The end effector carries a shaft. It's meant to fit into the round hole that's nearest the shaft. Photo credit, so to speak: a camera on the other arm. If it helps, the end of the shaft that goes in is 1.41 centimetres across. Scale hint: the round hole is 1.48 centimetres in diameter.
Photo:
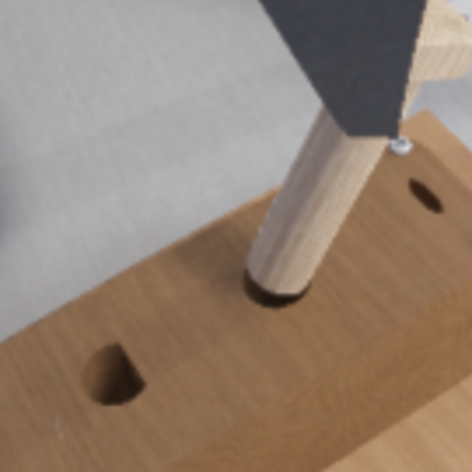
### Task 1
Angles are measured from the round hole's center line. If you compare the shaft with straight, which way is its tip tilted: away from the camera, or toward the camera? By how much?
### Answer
Toward the camera, 5 degrees
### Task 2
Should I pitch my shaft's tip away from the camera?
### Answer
Yes.
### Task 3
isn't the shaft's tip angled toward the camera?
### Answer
yes
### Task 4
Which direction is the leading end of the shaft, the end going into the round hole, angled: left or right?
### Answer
left
